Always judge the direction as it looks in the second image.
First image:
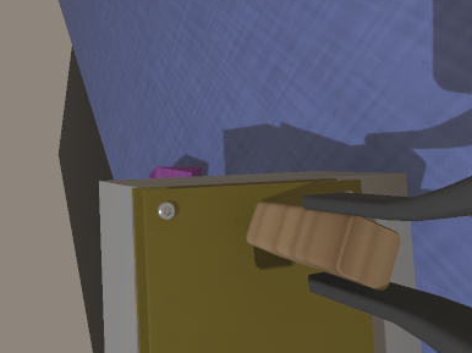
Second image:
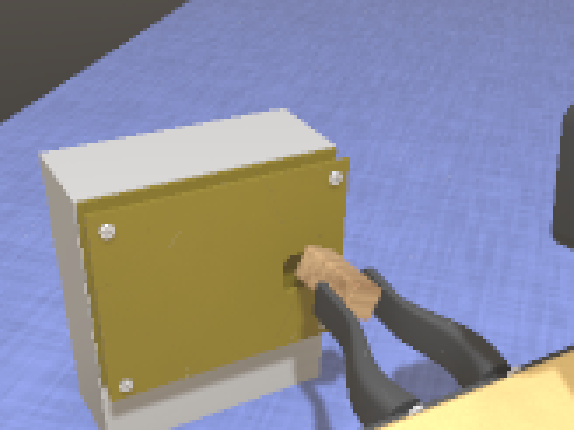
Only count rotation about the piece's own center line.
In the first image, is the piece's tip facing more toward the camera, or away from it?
Away
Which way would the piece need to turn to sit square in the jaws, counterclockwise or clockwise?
Counterclockwise
